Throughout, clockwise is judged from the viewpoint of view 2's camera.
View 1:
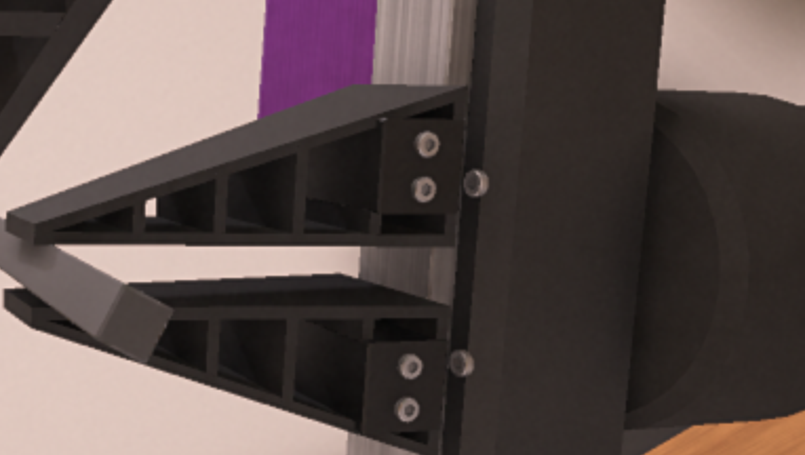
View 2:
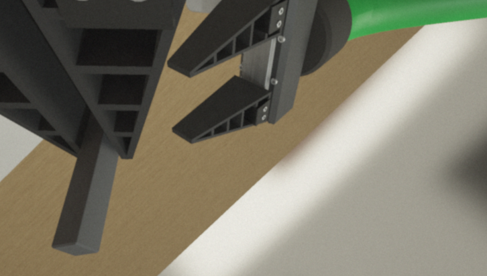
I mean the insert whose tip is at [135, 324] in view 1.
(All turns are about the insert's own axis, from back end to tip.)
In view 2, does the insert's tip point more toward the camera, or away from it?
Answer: away
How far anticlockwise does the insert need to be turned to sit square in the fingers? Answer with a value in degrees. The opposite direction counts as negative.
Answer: -27
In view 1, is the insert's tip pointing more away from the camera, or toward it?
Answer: toward
